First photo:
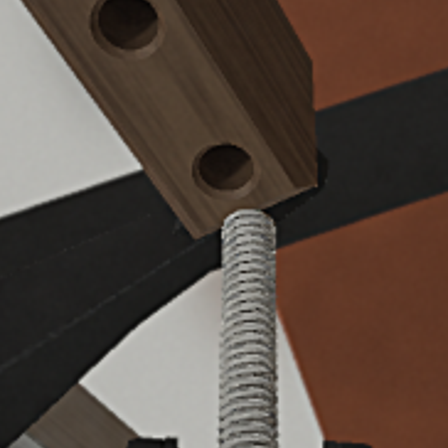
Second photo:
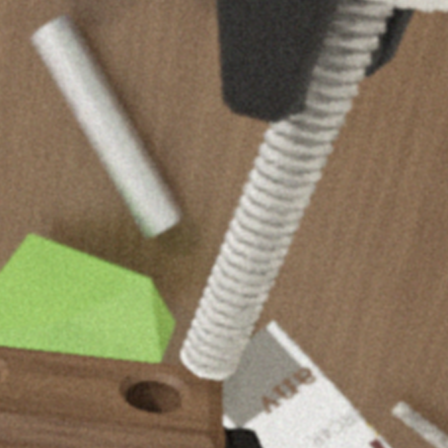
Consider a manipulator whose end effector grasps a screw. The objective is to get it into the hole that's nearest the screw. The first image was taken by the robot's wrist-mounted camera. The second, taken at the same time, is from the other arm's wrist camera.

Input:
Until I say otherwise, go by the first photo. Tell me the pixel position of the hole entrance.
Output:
(226, 171)

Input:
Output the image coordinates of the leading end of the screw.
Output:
(249, 225)

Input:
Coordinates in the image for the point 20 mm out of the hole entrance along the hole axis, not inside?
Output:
(219, 284)

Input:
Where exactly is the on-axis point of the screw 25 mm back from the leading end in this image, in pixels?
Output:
(248, 413)

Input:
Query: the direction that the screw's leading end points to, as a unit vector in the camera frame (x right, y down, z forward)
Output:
[0.00, -0.80, 0.60]

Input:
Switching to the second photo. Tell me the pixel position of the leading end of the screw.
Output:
(207, 362)

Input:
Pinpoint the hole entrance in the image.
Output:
(154, 391)

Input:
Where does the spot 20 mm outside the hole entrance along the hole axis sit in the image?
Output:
(176, 220)

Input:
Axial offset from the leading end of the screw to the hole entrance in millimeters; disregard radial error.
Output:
4.3 mm

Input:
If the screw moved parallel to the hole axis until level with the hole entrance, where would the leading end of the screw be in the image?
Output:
(202, 395)

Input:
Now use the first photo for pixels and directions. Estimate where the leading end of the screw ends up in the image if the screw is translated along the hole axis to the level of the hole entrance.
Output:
(249, 203)

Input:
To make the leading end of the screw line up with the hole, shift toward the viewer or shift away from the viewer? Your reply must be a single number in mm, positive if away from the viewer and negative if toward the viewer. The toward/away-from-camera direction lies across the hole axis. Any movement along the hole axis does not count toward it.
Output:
-4.2

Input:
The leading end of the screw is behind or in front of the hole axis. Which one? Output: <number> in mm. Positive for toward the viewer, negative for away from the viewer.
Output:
-4.2

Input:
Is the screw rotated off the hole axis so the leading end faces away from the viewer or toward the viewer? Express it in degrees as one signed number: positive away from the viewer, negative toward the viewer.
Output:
-11.0

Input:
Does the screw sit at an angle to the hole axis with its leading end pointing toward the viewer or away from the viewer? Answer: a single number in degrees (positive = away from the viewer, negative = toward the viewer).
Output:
-11.0

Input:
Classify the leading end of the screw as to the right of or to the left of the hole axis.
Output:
right

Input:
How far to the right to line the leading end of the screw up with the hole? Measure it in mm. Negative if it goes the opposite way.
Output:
-2.9
